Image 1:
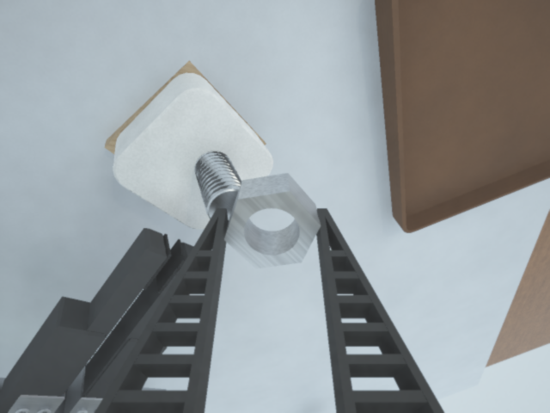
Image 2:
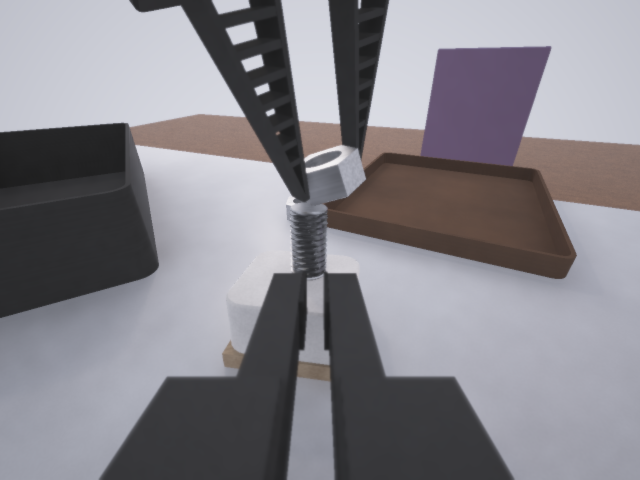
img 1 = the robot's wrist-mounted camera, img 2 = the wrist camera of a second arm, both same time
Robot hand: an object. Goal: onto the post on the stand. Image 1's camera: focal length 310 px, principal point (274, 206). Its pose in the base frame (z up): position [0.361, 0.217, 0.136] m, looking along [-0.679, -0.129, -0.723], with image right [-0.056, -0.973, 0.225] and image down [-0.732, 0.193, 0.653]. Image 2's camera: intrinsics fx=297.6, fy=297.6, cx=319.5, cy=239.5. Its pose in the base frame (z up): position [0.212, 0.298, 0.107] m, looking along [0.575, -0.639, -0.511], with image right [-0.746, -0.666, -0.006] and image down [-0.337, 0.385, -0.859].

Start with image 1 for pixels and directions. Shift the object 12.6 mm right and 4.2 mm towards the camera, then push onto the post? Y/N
No. That move goes the wrong way. Tilt the object's back end 16° right and 14° away from the camera, pivoting on its leading end. Shift the object 12.6 mm left and 4.2 mm towards the camera. Then guide it straight on.
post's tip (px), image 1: (230, 208)
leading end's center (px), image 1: (272, 210)
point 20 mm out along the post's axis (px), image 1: (245, 248)
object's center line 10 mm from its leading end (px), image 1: (271, 226)
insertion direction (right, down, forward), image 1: [-0.34, -0.56, 0.75]
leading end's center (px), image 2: (332, 189)
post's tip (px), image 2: (308, 207)
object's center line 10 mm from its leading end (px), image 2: (324, 167)
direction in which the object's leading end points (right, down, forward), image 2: [0.32, 0.82, 0.48]
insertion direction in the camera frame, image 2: [-0.02, 0.92, 0.38]
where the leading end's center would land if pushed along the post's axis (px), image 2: (331, 201)
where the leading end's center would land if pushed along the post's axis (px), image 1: (266, 201)

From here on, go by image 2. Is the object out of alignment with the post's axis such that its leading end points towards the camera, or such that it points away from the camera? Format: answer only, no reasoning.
away

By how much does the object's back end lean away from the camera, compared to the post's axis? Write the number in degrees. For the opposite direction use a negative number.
-8
